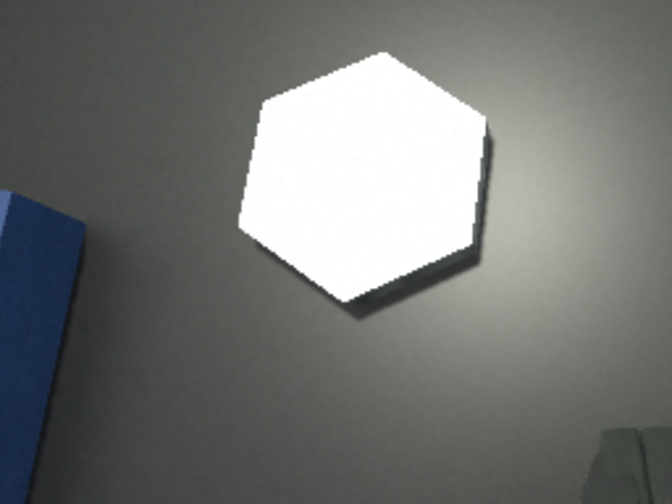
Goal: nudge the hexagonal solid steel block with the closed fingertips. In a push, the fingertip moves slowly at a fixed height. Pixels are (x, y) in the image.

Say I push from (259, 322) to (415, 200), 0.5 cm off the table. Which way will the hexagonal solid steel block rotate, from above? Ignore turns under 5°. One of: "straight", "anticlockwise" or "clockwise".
anticlockwise

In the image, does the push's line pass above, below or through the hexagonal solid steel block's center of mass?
Below it

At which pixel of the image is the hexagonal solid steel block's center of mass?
(369, 177)

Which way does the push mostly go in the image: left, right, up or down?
right
